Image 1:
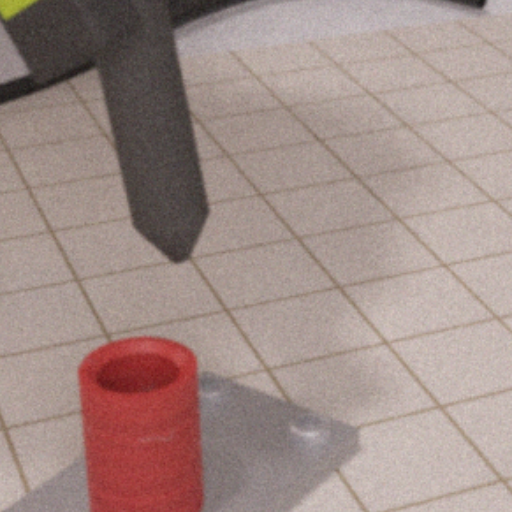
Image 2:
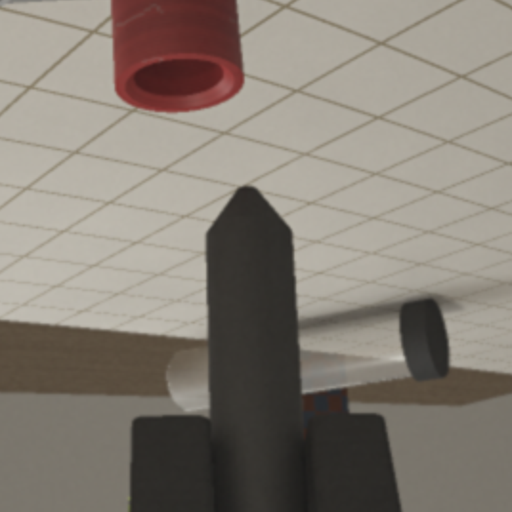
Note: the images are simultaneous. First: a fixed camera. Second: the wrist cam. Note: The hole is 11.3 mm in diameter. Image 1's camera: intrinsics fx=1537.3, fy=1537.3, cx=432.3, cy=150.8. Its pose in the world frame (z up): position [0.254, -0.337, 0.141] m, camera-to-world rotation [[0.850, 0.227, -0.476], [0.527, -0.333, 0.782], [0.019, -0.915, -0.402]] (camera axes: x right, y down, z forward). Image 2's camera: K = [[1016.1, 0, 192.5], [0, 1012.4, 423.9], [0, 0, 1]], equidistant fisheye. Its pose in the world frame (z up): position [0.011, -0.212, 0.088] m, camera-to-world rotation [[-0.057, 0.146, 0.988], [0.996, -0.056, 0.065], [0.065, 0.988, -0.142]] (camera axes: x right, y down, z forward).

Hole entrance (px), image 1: (137, 366)
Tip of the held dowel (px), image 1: (180, 259)
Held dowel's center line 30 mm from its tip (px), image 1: (136, 53)
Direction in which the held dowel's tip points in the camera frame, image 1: [0.13, 0.92, 0.38]
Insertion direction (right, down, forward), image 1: [-0.02, 0.92, 0.40]
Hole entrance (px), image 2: (179, 84)
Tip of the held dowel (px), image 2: (247, 190)
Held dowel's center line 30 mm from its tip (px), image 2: (256, 423)
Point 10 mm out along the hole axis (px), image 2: (184, 156)
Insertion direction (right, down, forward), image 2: [-0.07, -0.99, 0.14]
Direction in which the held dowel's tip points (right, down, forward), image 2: [-0.02, -0.96, 0.28]
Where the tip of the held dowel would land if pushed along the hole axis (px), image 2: (238, 90)
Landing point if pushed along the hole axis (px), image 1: (185, 347)

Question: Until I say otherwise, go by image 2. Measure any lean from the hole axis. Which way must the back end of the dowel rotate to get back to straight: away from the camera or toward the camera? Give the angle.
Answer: Away from the camera, 8°

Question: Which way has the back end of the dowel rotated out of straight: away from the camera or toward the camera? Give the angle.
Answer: Toward the camera, 8°

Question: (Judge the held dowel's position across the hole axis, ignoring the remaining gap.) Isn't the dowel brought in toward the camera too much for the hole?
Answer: No

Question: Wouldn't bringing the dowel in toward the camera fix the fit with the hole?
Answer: Yes

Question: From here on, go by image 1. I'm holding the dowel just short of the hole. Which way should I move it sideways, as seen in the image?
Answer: Left.

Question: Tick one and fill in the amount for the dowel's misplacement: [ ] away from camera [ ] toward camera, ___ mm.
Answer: Away from camera, 4.1 mm

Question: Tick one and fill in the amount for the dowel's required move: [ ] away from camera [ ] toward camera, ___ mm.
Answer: Toward camera, 4.1 mm
